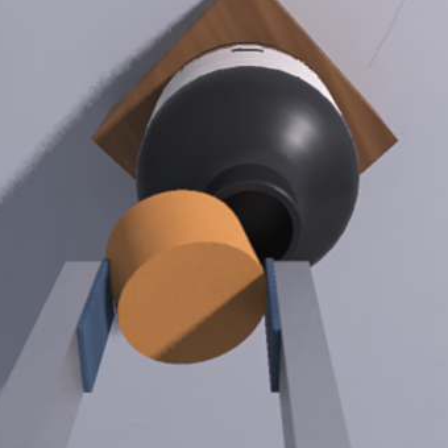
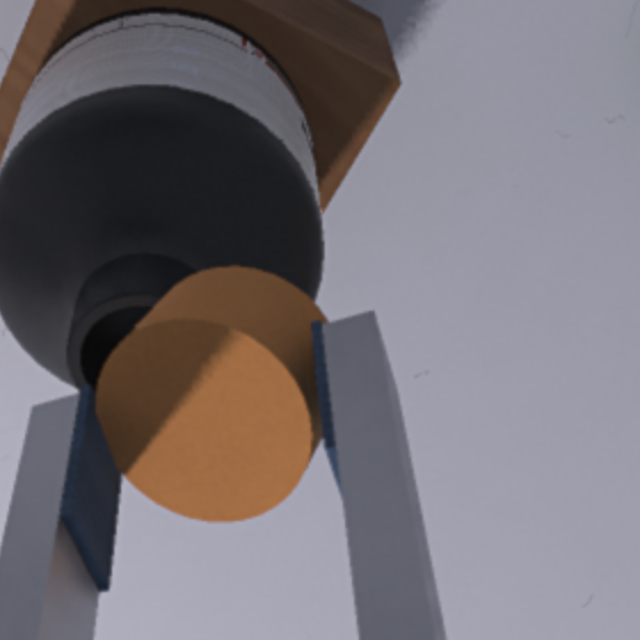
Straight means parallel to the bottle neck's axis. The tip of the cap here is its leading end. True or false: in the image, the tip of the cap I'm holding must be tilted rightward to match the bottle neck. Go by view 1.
True

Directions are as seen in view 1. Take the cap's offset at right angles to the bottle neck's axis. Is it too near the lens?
No

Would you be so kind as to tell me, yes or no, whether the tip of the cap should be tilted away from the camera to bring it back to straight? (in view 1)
Yes

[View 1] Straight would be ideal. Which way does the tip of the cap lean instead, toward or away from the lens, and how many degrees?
Toward the lens, 11°

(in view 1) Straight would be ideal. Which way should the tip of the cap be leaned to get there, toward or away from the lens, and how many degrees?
Away from the lens, 11°

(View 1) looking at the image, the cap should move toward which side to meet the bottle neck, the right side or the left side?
the right side

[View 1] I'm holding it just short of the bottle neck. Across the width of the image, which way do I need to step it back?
To the right.
